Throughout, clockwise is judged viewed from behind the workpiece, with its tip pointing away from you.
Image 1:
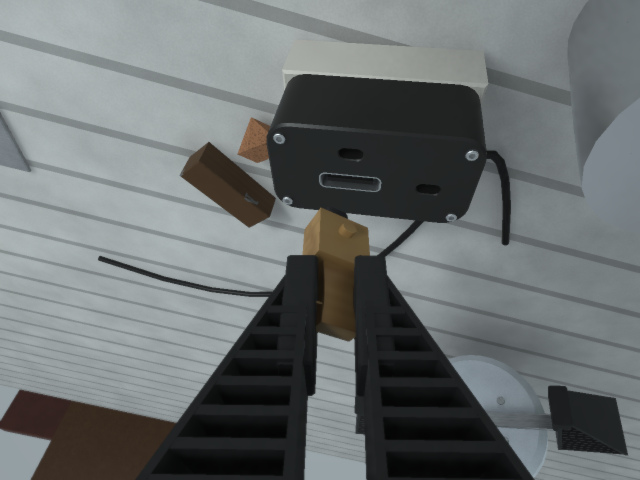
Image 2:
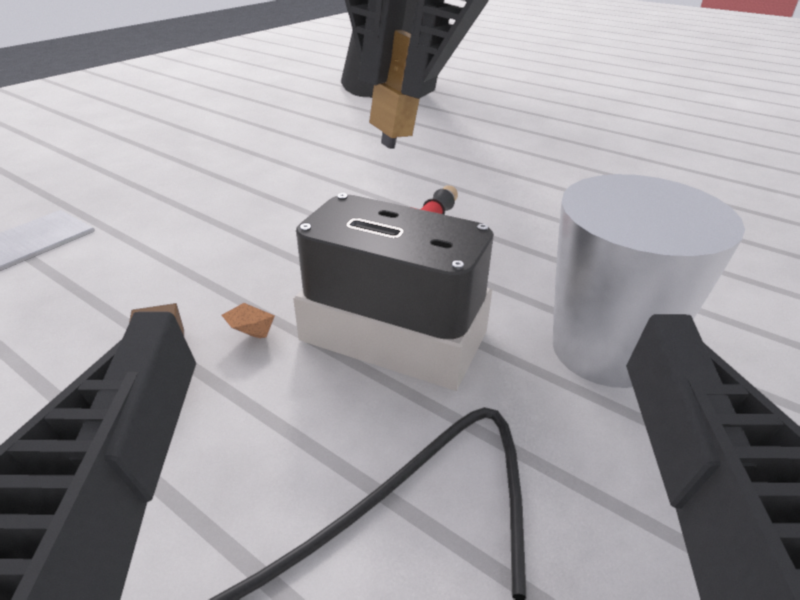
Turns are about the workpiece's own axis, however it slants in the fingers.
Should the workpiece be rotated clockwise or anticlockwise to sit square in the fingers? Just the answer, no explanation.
anticlockwise
